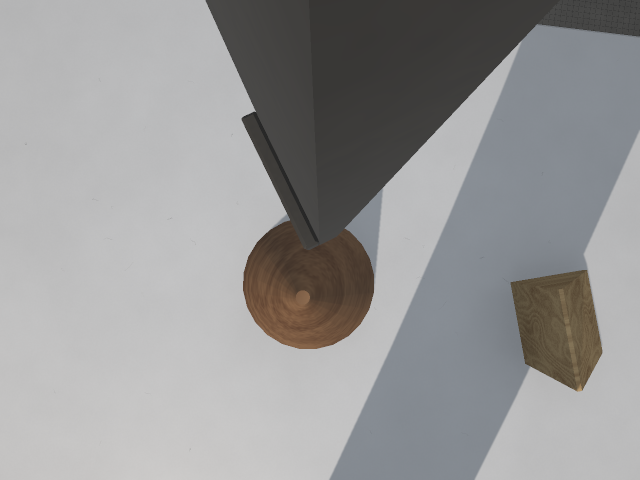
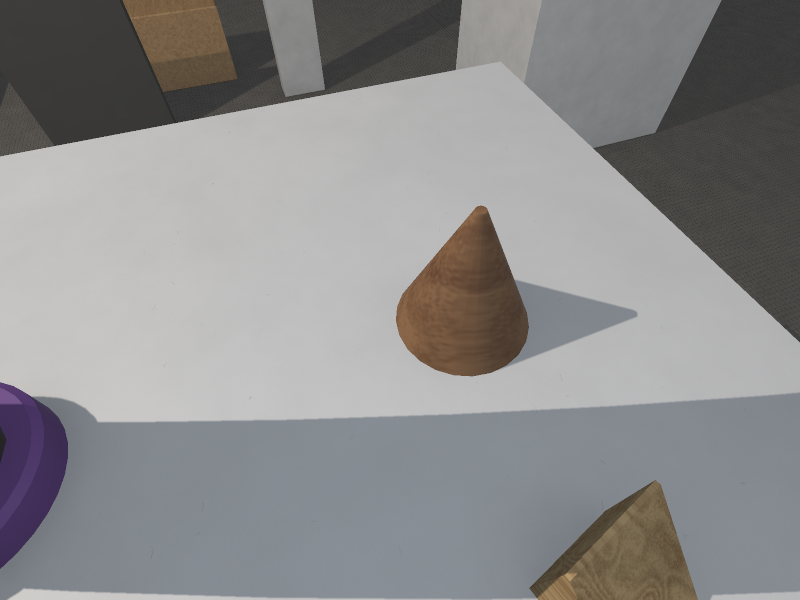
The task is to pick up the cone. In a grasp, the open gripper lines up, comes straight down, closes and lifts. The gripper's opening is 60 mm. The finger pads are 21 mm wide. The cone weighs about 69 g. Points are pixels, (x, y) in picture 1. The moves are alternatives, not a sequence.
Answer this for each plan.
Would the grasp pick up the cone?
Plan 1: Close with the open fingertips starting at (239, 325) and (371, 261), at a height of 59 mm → Yes.
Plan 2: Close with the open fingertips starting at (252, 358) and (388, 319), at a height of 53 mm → No.
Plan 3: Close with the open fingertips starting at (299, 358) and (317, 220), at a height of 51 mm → Yes.
